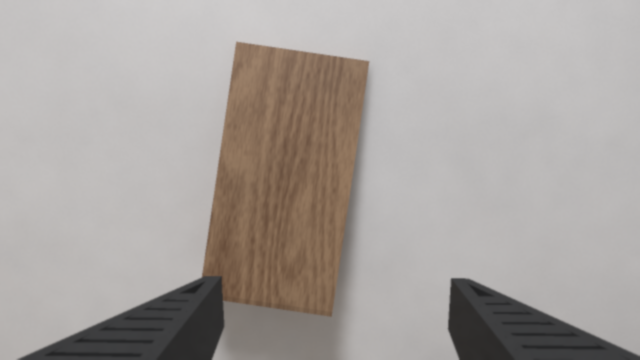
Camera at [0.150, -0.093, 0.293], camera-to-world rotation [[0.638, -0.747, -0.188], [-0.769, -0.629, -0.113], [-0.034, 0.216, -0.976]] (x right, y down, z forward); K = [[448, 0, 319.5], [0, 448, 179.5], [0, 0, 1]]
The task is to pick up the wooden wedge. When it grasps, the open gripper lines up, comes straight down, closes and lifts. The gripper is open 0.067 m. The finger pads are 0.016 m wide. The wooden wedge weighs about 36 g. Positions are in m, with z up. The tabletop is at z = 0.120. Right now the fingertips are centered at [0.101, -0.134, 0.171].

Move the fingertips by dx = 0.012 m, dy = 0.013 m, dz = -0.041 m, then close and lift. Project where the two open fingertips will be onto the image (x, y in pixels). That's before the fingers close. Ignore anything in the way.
[240, 208] and [418, 209]

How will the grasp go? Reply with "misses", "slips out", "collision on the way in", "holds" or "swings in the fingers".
collision on the way in

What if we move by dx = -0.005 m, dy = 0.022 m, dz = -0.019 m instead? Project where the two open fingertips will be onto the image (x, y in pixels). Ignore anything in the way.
[176, 245] and [375, 246]
